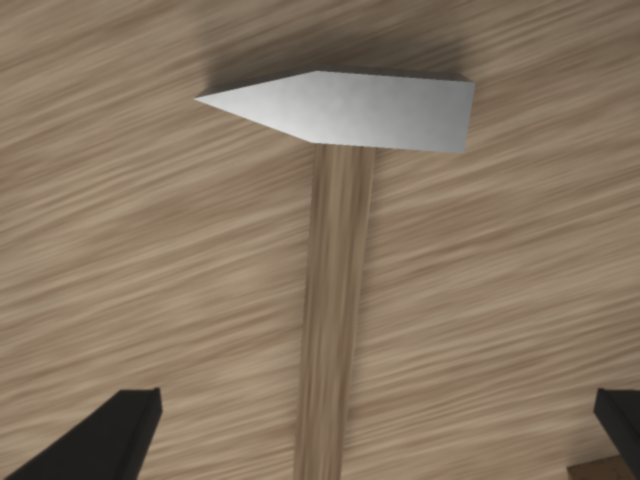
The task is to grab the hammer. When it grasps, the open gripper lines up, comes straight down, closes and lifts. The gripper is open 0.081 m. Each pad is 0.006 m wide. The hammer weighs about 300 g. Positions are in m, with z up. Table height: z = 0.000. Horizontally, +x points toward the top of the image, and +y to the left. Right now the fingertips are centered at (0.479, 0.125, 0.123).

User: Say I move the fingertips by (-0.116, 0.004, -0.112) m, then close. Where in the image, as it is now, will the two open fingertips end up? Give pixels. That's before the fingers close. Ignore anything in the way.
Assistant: (243, 461) and (432, 461)

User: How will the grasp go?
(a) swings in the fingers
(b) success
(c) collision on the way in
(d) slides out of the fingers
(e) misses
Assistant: a
